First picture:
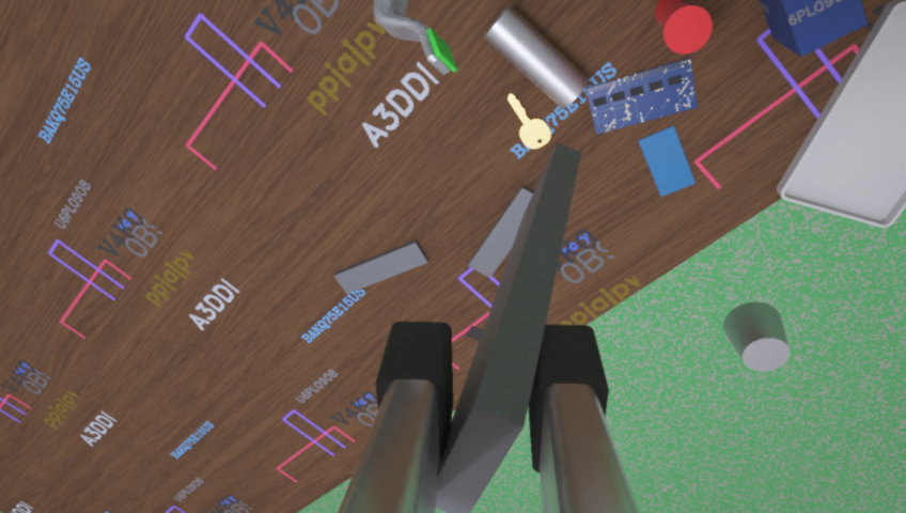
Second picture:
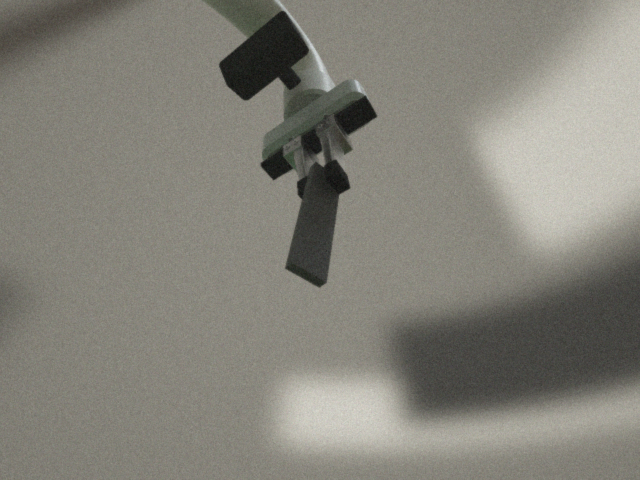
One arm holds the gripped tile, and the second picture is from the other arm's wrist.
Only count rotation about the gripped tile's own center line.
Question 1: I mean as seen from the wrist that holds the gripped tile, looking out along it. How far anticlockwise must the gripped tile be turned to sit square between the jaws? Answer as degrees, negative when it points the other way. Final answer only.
+20

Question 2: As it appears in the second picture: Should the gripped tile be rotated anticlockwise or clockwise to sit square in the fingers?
Clockwise
